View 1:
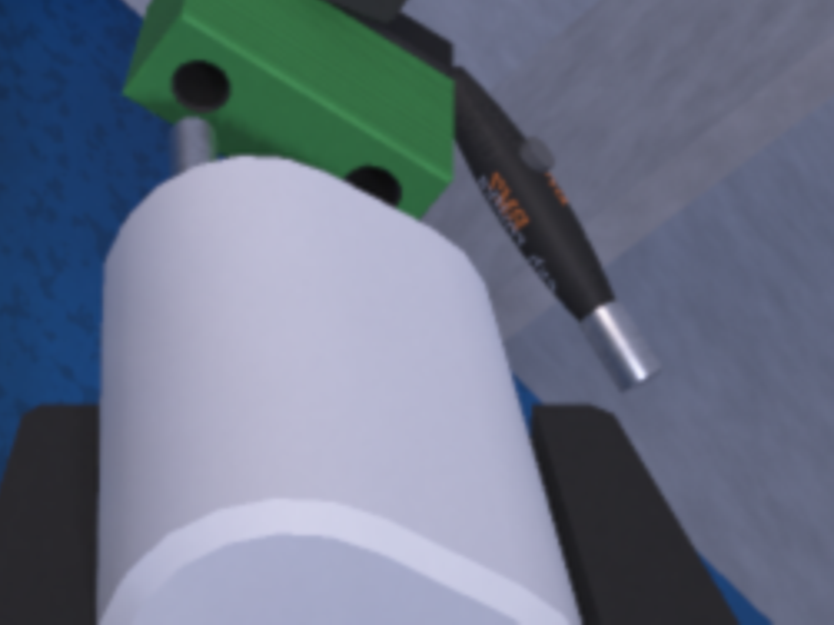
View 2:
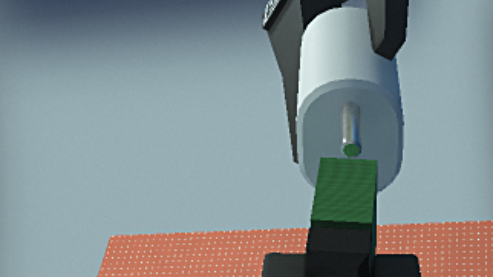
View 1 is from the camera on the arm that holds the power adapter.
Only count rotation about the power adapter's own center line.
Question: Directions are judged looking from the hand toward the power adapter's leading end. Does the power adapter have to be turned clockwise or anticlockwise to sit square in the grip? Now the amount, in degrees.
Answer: 31 degrees anticlockwise

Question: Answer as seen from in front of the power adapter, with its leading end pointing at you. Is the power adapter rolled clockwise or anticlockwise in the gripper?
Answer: Anticlockwise

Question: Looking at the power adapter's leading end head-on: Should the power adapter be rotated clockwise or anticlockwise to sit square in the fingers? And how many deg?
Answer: 31 degrees clockwise
